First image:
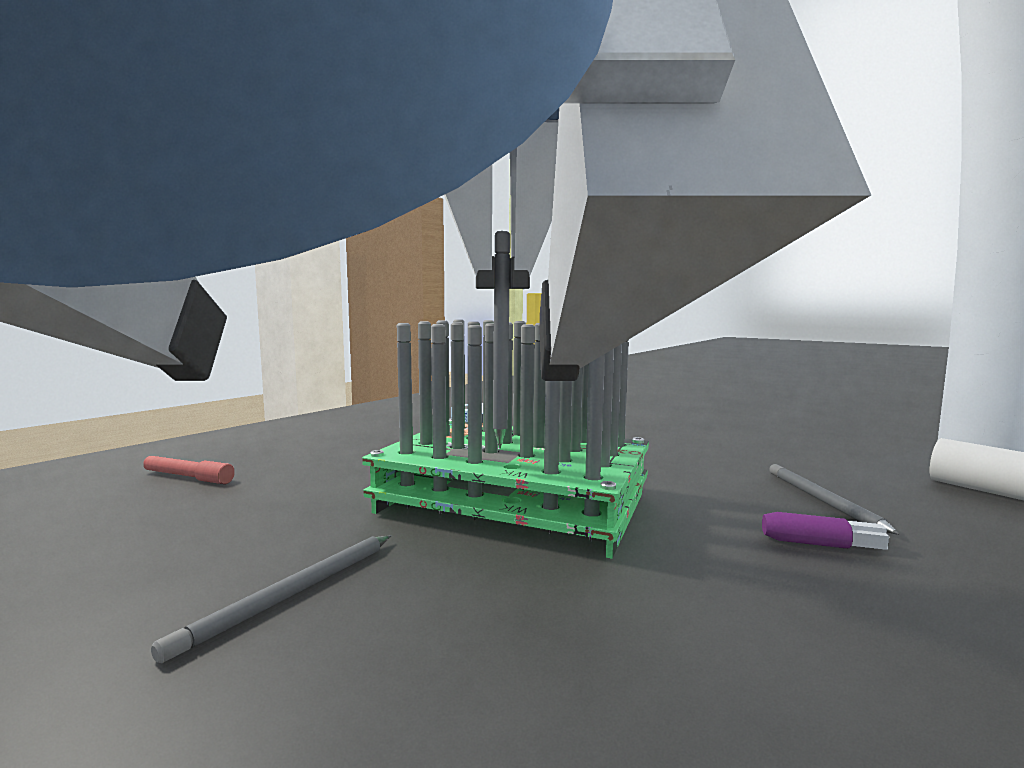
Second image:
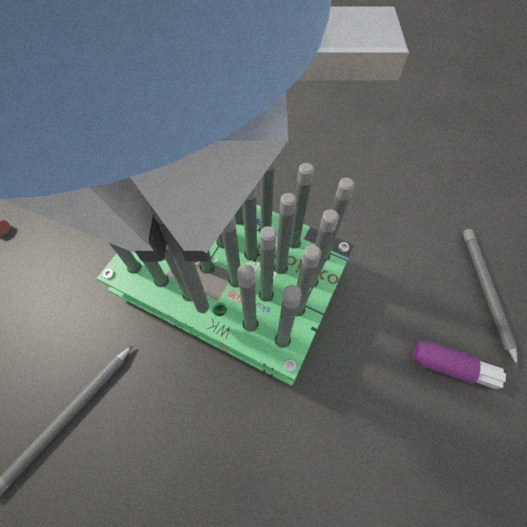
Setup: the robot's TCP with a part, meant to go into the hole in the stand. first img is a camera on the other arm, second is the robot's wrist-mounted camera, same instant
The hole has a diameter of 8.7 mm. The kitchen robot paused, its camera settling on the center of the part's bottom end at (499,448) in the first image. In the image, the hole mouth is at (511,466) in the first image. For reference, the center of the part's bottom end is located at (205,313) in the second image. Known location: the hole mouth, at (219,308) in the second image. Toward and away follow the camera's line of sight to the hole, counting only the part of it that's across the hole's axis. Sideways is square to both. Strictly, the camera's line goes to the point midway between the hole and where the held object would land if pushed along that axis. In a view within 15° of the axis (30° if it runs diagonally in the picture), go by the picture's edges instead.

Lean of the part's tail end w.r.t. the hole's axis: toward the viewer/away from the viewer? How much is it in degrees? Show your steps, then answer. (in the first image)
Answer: If it were straight, the part would be seen about 74° from end-on
It's seen about 74° from end-on
Its tail end leans 74 - 74 = 0°
Final answer: 0°
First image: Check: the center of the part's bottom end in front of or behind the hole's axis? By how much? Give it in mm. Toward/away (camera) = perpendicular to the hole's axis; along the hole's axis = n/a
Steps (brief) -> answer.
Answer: The first image: bottom at (499,448), hole at (511,466)
The second image: bottom at (205,313), hole at (219,308)
Let g be the gap along the axis, d the offset away from the first image's camera, and s the offset to the right in the first image
s ≈ -6.0 mm
In the first image it looks 8.3 mm out along the axis: 0.95 g + 0.31 d = 8.3
In the second image it looks 0.0 mm out along the axis: 0.36 g + 0.86 d - 0.37 s = 0.0
Solving: g = 11.1 mm, d = -7.2 mm
Final answer: 7.2 mm in front
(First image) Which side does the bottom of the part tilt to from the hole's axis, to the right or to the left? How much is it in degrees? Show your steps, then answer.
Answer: Bottom at (499,448)
50 mm back along its center line: (501,345)
If it were straight, that would be at (500,345)
The difference has a component of 0.7 px to the right
At about 2.13 px/mm, that's 0.7 / 2.13 = 0.3 mm
Its tail end leans asin(0.3 / 50) = 0° that way
Final answer: 0°
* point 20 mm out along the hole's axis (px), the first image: (512,427)
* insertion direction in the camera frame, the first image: [-0.01, 0.99, 0.16]
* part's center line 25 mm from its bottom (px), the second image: (198,296)
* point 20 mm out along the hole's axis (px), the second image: (215,296)
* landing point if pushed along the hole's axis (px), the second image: (207,319)
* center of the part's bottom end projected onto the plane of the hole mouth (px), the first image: (499,470)
